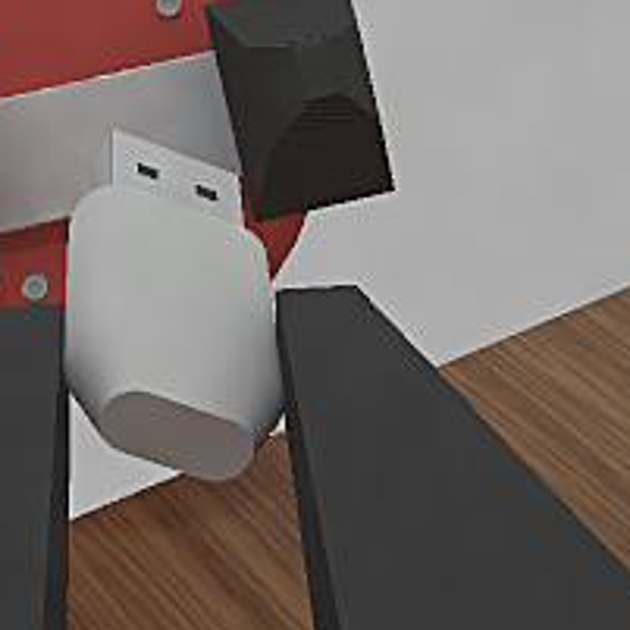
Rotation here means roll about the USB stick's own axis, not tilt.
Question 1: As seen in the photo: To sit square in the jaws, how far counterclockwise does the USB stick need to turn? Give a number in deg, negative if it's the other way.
26

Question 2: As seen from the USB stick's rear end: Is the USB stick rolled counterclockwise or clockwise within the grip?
clockwise
